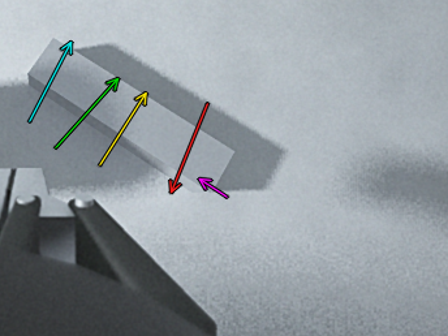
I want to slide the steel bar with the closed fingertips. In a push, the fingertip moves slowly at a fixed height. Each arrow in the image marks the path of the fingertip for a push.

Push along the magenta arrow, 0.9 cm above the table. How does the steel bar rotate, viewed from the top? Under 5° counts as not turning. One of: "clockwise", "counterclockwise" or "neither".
neither
